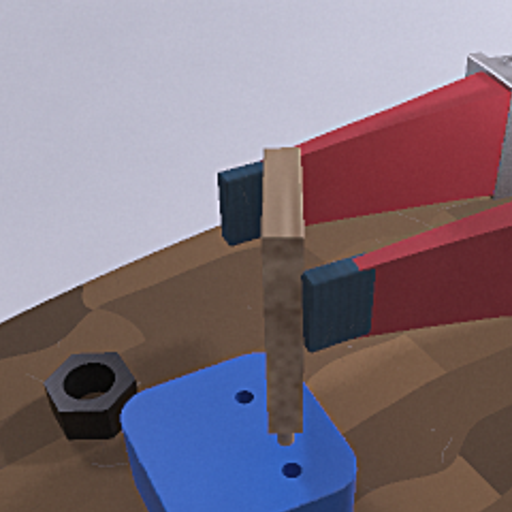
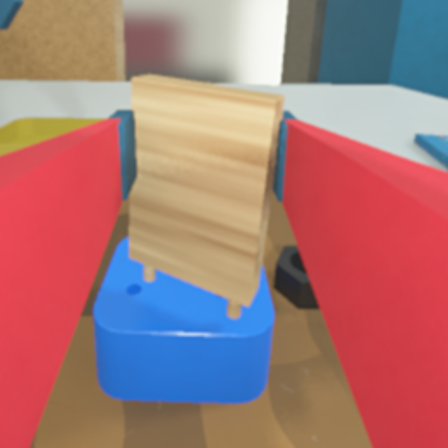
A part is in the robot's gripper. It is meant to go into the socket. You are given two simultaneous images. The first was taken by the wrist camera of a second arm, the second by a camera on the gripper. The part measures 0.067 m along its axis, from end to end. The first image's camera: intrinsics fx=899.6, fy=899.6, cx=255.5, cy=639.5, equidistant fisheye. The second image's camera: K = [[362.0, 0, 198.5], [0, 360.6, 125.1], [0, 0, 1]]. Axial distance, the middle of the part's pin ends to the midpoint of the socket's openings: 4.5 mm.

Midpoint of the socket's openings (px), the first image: (267, 432)
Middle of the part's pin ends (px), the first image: (285, 402)
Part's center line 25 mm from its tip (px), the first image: (284, 331)
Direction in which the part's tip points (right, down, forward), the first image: [0.03, 0.51, 0.86]
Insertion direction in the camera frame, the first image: [0.03, 0.48, 0.88]
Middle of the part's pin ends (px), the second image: (189, 295)
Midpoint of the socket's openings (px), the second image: (177, 290)
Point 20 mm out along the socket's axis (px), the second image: (178, 239)
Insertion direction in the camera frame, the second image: [-0.03, 0.96, 0.27]
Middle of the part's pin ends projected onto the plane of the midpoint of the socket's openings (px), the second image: (188, 307)
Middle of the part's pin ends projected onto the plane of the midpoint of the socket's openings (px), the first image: (285, 413)
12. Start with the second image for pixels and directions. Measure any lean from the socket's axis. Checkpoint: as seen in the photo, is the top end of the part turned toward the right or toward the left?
right
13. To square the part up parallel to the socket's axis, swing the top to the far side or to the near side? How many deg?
Far side, 1.1°
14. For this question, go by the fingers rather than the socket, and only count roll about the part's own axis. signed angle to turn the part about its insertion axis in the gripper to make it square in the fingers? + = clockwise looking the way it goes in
-26.1°
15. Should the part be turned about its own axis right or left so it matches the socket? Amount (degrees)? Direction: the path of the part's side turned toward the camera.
Right, 26.0°
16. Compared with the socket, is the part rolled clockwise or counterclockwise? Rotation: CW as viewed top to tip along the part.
Clockwise
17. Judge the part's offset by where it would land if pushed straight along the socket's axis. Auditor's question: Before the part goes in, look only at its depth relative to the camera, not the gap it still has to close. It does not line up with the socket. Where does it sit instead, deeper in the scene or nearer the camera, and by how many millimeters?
Nearer the camera, 7.6 mm
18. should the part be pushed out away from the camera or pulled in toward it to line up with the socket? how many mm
pushed out away from the camera, 7.6 mm
